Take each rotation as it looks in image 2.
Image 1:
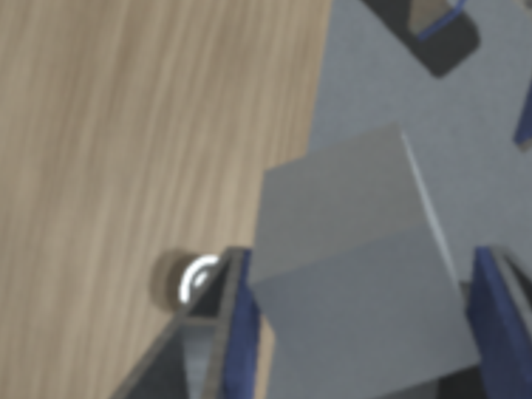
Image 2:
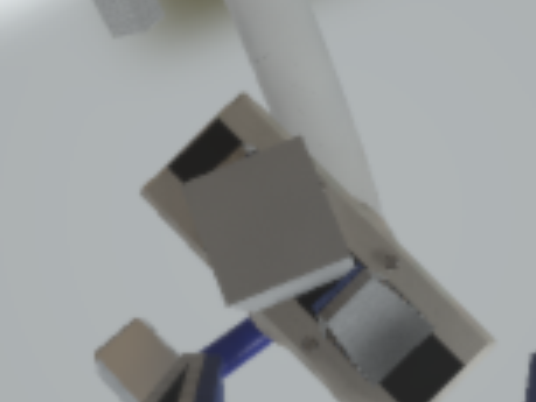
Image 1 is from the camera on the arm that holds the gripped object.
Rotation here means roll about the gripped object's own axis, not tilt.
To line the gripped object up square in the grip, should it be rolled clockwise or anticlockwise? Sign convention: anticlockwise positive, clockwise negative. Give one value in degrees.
22
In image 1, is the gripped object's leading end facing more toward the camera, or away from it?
Away
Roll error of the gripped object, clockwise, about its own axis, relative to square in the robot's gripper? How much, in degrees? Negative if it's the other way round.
22
